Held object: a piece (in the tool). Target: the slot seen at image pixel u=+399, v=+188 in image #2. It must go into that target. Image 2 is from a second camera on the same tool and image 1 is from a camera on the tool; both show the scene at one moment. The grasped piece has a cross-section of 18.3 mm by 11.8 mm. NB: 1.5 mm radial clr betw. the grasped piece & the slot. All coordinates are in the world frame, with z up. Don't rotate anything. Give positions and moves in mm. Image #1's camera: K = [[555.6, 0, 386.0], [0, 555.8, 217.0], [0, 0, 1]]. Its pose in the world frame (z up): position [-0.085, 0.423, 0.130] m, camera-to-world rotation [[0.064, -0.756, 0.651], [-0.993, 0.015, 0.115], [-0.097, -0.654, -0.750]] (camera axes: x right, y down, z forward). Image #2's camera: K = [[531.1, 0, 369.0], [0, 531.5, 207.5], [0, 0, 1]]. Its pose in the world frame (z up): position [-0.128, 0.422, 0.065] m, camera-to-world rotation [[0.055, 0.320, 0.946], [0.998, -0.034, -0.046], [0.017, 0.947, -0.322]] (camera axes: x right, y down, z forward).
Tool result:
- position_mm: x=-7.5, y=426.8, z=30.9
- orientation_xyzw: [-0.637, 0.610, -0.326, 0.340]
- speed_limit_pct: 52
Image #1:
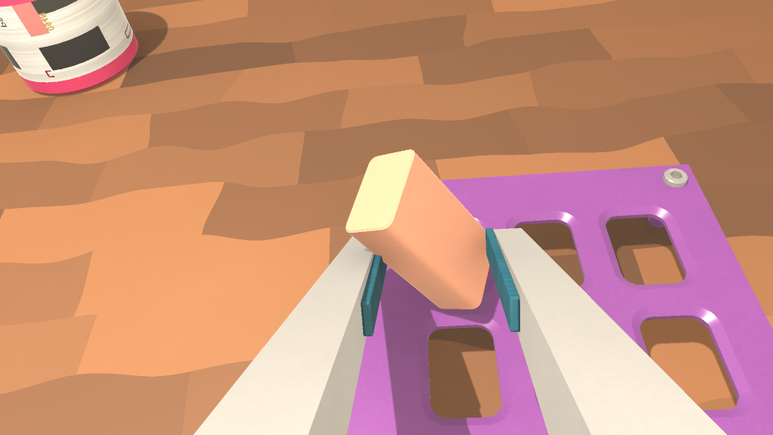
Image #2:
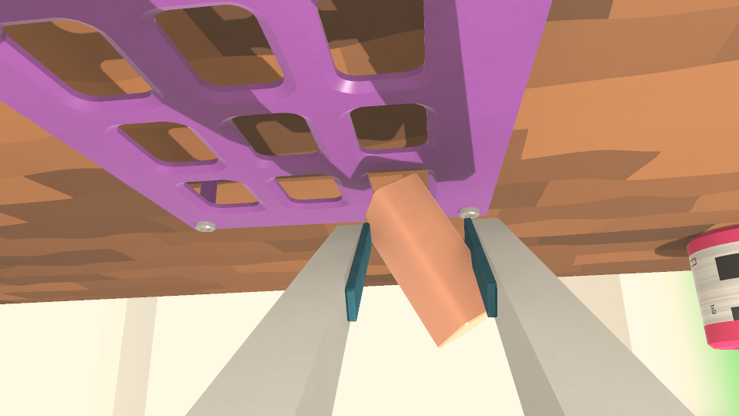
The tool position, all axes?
x=-7.5, y=426.8, z=30.9
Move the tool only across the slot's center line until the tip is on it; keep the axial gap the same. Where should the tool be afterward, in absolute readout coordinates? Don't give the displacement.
x=2.6, y=429.8, z=30.9
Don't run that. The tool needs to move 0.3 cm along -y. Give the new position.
x=-7.5, y=423.8, z=30.9
